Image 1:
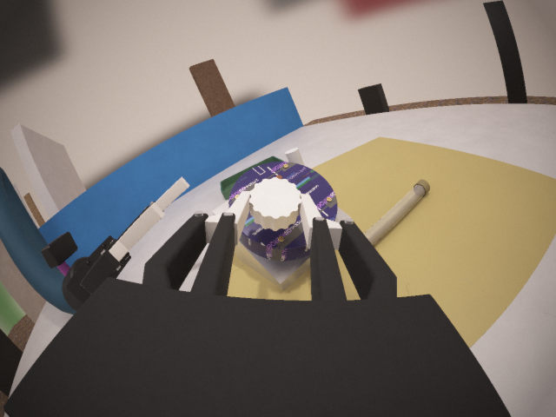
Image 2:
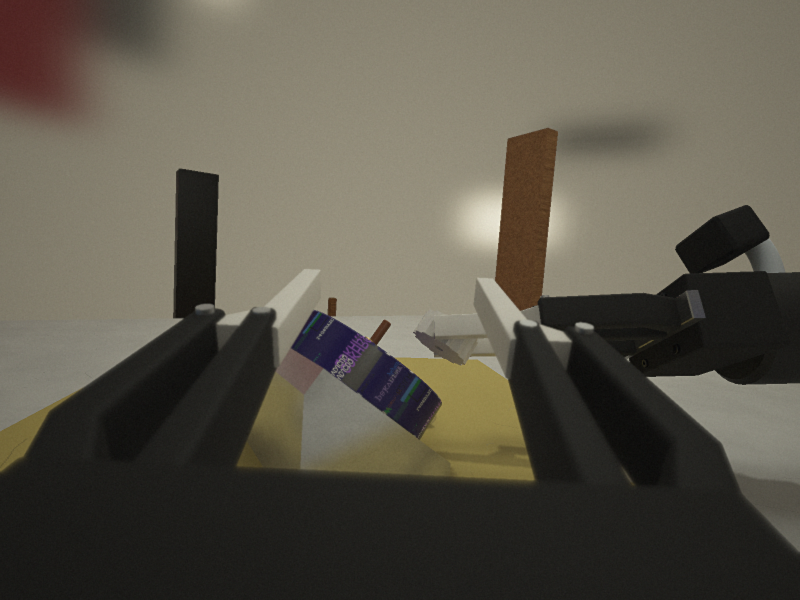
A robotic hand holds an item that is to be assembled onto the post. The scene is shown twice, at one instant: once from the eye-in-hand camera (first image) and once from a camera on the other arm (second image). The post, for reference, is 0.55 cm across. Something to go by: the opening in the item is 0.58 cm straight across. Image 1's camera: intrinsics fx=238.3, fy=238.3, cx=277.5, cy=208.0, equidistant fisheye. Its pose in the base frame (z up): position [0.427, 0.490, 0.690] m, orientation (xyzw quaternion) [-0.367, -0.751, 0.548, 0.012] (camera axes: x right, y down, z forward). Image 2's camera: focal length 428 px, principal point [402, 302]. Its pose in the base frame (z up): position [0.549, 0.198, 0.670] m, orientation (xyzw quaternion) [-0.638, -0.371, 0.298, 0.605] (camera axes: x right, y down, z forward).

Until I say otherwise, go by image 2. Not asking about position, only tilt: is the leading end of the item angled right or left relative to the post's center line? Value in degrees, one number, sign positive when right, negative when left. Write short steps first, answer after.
Leading end at [438, 348]
10 mm back along its center line: [447, 334]
If it were straight, that would be at [447, 334]
The difference has a component of 0.2 px left
At about 1.73 px/mm, that's 0.2 / 1.73 = 0.1 mm
Its rear end leans asin(0.1 / 10) = 1° that way, so its leading end points right
Answer: 1
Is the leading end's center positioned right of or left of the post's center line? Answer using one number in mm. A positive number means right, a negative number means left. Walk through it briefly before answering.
Leading end at [438, 348], post at [387, 321]
Gap along the axis ≈ 2.5 mm
Pushed straight on, it lands at [436, 351]
Its miss has a component of 56.9 px right
Scale that way ≈ 1.71 px/mm
Offset = 56.9 / 1.71 = 33.3 mm
Answer: 33.3
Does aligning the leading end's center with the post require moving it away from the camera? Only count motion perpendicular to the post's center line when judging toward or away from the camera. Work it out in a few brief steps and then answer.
Image 2: leading end at [438, 348], post at [387, 321]
Image 1: leading end at [274, 209], post at [278, 177]
Let g be the gap along the axis, d the offset away from image 2's camera, and s the offset to the right in image 2
s ≈ 33.3 mm
In image 2 it looks 4.6 mm out along the axis: 0.98 g - 0.21 d + 0.01 s = 4.6
In image 1 it looks -1.6 mm across the axis (right is positive): 0.98 d + 0.19 s = -1.6
Solving: g = 2.6 mm, d = -8.1 mm
Answer: Yes
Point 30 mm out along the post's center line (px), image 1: [280, 148]
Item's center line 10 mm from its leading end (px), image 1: [275, 201]
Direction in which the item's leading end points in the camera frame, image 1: [-0.03, 0.59, 0.80]
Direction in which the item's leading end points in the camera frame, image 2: [-0.55, 0.79, -0.26]
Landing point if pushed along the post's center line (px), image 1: [274, 211]
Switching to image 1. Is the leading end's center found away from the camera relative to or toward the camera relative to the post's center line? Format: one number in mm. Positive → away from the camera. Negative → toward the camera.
-34.2
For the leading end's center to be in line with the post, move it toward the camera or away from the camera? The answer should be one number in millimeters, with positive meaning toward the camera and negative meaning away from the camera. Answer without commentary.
-34.2
